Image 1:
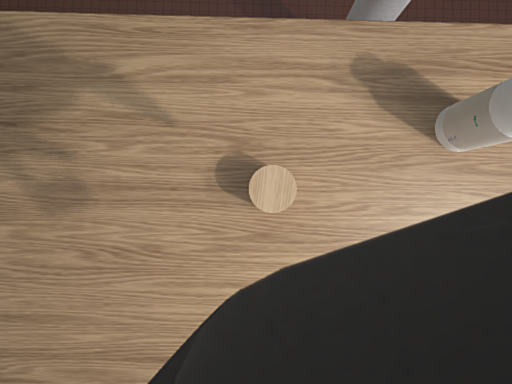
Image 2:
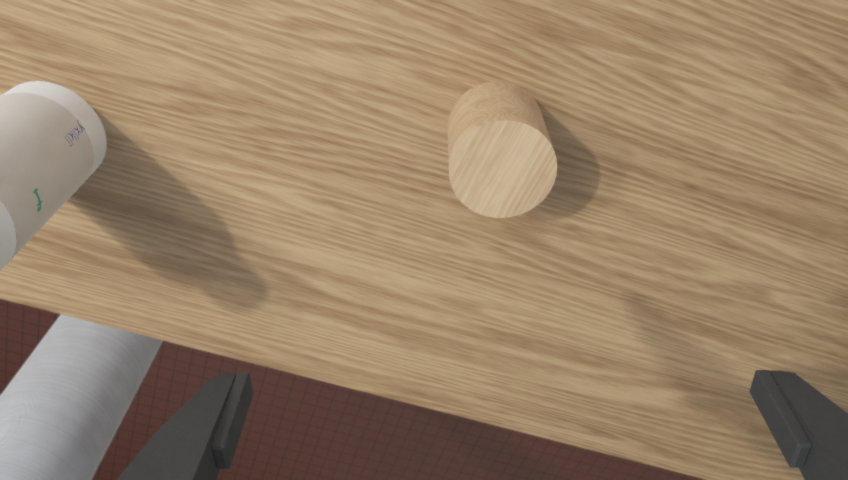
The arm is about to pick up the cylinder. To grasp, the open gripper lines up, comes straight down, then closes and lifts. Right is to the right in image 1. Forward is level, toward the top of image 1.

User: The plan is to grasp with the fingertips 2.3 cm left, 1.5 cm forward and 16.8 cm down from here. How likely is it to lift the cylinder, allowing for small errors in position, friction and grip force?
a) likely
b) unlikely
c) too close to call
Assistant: b
